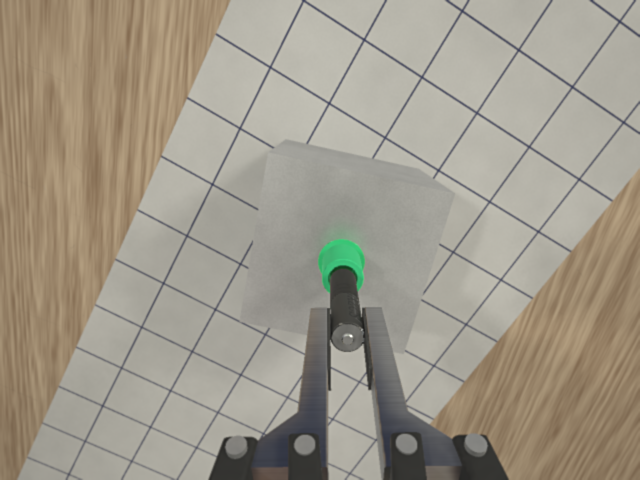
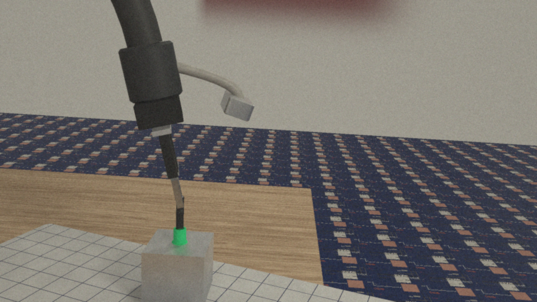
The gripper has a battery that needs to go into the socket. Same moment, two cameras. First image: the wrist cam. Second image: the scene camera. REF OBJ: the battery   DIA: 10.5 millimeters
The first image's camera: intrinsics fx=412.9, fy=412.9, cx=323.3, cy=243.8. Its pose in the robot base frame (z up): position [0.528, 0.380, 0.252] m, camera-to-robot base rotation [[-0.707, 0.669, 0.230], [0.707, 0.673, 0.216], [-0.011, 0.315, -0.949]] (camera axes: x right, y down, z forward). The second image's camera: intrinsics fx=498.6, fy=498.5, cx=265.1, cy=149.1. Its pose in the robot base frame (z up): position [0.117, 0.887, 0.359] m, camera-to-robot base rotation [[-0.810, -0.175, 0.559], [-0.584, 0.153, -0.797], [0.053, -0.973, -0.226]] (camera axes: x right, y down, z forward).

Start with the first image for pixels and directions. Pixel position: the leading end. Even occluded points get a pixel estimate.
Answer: (342, 280)
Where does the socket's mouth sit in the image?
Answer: (342, 278)
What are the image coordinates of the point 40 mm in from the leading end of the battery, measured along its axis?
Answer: (347, 331)
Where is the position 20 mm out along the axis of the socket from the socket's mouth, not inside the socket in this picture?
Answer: (344, 300)
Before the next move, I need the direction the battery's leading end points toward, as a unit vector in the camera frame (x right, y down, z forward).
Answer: [0.01, -0.31, 0.95]
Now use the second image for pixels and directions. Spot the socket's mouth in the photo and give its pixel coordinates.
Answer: (179, 228)
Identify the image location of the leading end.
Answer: (179, 227)
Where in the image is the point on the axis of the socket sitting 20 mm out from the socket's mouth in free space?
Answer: (180, 214)
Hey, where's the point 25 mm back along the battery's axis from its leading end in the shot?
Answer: (180, 210)
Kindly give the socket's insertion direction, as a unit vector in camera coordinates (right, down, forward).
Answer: [-0.05, 0.97, 0.23]
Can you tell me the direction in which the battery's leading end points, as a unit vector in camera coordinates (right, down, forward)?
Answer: [-0.05, 0.97, 0.23]
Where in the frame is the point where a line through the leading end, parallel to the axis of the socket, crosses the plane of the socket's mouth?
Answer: (179, 228)
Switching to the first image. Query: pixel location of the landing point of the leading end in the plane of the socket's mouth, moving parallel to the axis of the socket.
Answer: (342, 279)
